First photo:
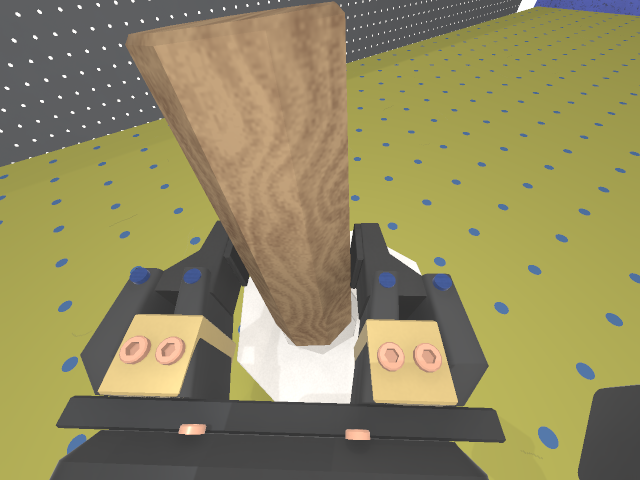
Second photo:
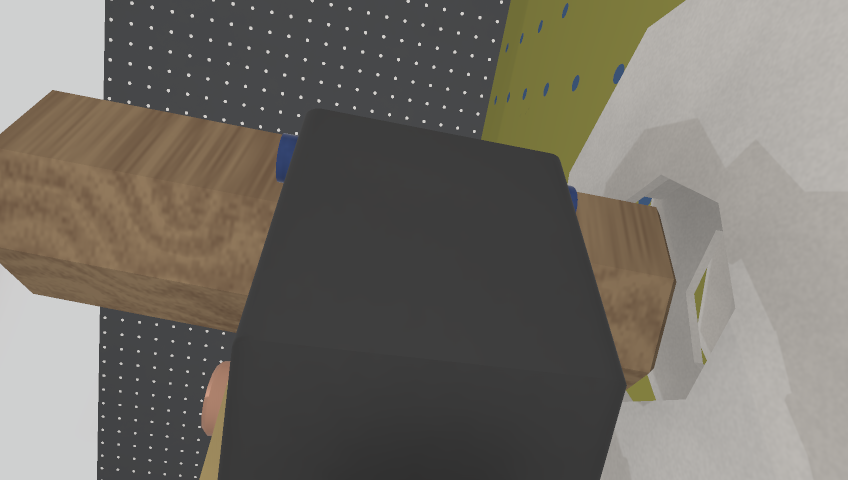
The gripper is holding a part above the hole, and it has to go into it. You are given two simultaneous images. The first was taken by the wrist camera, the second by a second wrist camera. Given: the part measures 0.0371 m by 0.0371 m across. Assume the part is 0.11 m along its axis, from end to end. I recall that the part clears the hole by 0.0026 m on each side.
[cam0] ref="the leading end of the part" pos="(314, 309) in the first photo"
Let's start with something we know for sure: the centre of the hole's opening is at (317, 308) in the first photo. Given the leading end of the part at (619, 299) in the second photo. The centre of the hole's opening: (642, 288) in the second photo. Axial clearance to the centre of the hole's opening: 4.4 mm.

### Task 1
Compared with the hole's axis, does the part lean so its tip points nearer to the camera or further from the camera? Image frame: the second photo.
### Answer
nearer
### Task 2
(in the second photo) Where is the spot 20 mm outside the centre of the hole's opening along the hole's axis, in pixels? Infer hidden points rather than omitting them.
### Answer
(546, 272)
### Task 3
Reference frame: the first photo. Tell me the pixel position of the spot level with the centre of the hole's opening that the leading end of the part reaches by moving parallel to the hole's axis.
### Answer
(314, 312)
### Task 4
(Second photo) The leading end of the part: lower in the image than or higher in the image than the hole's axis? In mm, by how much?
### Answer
lower, 3 mm
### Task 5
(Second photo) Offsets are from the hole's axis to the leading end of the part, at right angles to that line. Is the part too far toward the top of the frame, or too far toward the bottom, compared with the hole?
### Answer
Too far toward the bottom
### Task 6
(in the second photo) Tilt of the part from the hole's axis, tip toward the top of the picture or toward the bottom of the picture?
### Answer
down
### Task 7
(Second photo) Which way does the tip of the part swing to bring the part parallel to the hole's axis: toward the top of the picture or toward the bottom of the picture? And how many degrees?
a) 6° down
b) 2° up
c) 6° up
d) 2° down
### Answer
b
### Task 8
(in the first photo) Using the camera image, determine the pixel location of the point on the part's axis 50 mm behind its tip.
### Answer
(297, 242)
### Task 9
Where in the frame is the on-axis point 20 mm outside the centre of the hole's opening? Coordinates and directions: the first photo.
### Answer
(316, 291)
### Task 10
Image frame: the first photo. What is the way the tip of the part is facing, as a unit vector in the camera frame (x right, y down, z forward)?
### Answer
[0.10, 0.69, 0.71]
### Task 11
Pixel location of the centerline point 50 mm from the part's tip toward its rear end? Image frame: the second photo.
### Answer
(370, 251)
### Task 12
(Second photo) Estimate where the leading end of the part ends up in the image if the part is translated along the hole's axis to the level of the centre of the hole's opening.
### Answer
(640, 302)
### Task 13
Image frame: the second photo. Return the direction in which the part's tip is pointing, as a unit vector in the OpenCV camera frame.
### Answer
[0.98, 0.19, 0.00]
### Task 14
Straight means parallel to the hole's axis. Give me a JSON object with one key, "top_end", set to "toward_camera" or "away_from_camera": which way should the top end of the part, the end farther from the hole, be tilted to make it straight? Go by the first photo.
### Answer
{"top_end": "toward_camera"}
